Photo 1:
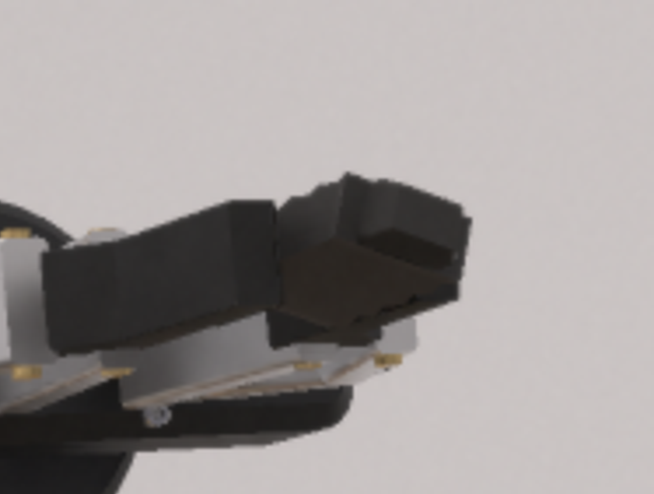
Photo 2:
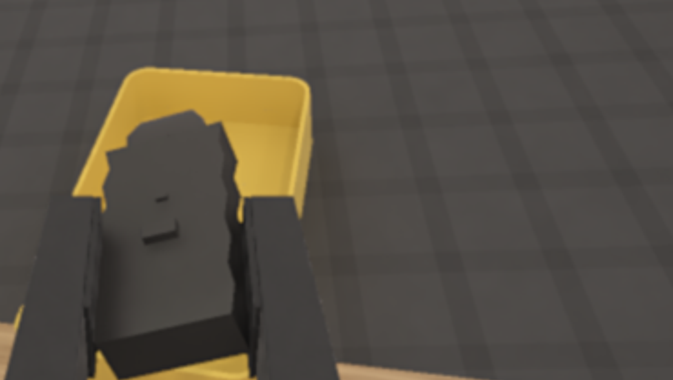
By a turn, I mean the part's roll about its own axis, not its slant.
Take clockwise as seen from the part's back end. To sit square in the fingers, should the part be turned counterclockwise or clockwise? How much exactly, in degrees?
clockwise, 19 degrees
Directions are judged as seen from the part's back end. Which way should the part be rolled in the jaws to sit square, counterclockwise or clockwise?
clockwise
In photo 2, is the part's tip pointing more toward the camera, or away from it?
away
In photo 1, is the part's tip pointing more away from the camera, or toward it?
toward
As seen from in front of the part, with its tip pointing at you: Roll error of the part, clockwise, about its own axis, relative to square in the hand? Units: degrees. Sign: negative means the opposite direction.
19
